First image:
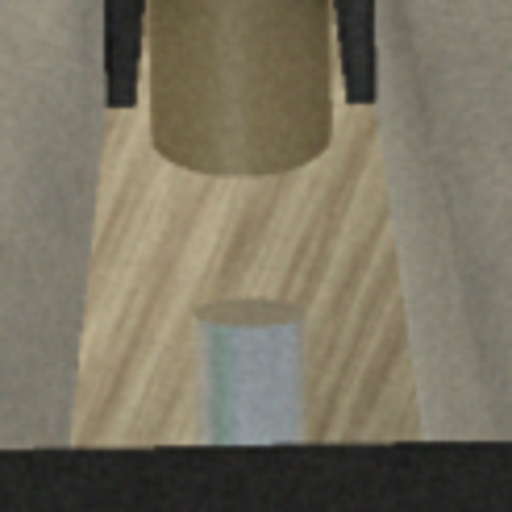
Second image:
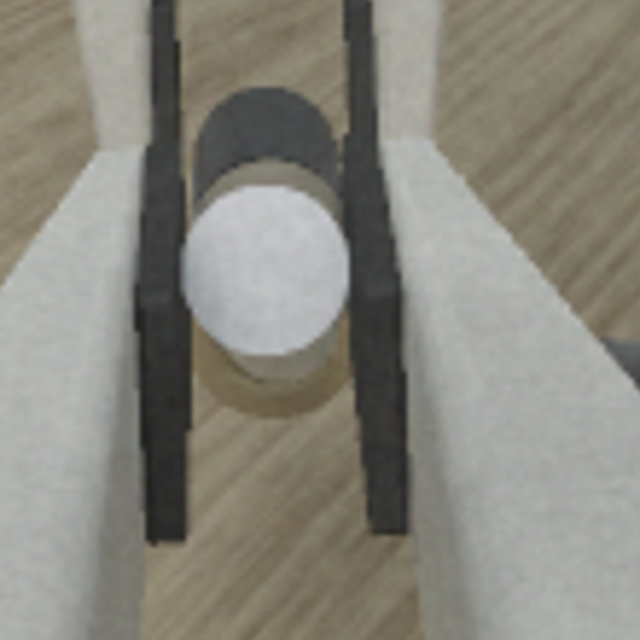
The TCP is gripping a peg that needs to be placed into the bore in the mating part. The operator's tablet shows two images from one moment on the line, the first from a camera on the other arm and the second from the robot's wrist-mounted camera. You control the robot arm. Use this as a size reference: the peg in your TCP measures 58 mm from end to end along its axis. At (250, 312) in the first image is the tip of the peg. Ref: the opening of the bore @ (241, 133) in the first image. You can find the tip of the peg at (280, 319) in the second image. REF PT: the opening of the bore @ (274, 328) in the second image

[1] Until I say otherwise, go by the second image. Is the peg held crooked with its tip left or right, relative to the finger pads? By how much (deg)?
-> 1° right

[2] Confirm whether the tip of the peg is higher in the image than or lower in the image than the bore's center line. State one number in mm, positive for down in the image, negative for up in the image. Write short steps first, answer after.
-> Tip at (280, 319), bore at (274, 328)
Gap along the axis ≈ 11.4 mm
Pushed straight in, it lands at (277, 277)
Its miss has a component of 51.0 px up in the image
Scale that way ≈ 14.48 px/mm
Offset = 51.0 / 14.48 = 3.5 mm
Answer: -3.5

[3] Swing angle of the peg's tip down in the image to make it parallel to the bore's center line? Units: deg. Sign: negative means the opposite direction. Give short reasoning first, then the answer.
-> Tip at (280, 319)
50 mm back along its center line: (268, 278)
If it were straight, that would be at (294, 582)
The difference has a component of 291.2 px up in the image
At about 20.26 px/mm, that's 291.2 / 20.26 = 14.4 mm
Its back end leans asin(14.4 / 50) = 17° that way, so its tip points down in the image
Answer: -17

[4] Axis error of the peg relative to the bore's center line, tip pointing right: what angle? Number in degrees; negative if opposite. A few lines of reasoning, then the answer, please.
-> Tip at (280, 319)
50 mm back along its center line: (268, 278)
If it were straight, that would be at (294, 582)
The difference has a component of 26.1 px left
At about 20.5 px/mm, that's 26.1 / 20.5 = 1.3 mm
Its back end leans asin(1.3 / 50) = 1° that way, so its tip points right
Answer: +1

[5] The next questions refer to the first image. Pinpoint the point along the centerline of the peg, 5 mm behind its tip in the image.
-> (250, 388)

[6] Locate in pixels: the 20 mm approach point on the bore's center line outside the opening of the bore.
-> (245, 396)

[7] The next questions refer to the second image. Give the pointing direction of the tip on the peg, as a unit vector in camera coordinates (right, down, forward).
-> [0.03, 0.25, 0.97]

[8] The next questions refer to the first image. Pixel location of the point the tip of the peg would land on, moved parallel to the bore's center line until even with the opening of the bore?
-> (247, 157)

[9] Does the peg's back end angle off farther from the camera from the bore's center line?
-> No

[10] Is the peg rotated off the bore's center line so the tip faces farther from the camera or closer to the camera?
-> Farther
